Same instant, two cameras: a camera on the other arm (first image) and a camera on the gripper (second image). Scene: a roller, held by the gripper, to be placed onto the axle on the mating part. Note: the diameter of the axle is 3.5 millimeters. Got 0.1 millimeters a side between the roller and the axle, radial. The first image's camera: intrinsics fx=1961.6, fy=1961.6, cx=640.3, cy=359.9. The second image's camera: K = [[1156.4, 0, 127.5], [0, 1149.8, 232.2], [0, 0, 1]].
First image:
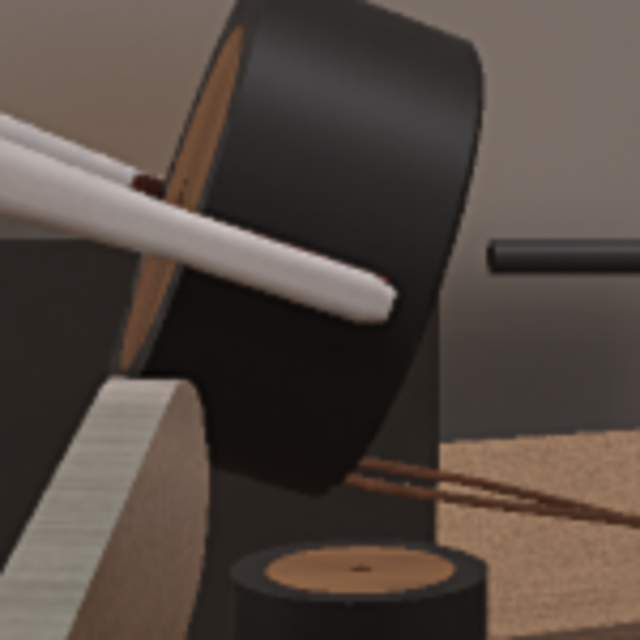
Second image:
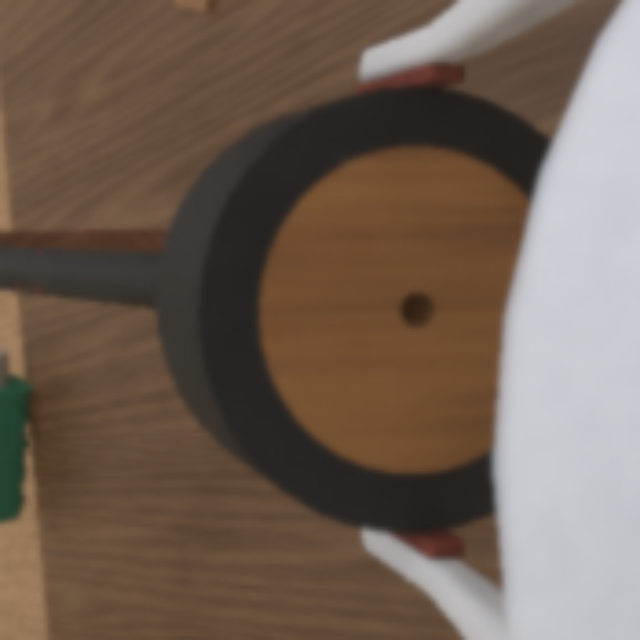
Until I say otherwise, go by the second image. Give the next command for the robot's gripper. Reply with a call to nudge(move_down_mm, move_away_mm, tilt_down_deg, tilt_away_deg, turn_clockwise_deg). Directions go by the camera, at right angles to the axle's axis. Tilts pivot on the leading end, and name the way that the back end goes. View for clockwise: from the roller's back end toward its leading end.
nudge(-0.3, -1.2, -2, 19, 0)
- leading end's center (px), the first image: (392, 269)
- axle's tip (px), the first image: (490, 257)
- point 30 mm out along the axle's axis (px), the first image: (179, 258)
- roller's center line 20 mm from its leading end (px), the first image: (193, 201)
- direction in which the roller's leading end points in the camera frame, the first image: [0.90, 0.30, 0.33]
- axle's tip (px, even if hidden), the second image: (285, 290)
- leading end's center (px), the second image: (342, 297)
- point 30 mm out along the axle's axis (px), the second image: (459, 304)
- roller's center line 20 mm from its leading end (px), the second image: (412, 309)
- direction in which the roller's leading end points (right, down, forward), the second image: [-0.18, -0.01, 0.98]
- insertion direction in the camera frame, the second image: [-0.49, 0.00, 0.87]
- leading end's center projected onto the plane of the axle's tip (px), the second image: (293, 293)
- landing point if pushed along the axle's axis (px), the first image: (489, 268)
